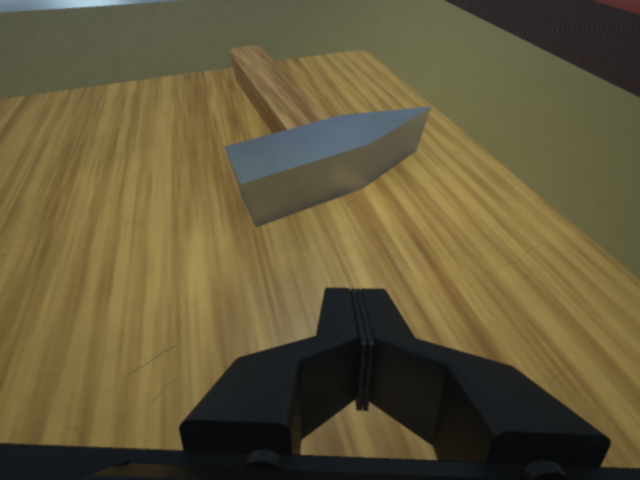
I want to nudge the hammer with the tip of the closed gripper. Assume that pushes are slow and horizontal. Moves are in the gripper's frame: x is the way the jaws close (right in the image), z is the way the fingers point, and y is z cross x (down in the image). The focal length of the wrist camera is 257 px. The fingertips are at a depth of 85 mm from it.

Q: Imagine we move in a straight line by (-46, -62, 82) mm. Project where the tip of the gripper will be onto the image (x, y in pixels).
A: (264, 135)

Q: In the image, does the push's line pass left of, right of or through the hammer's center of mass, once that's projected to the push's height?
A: Left of it

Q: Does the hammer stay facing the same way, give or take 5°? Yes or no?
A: No
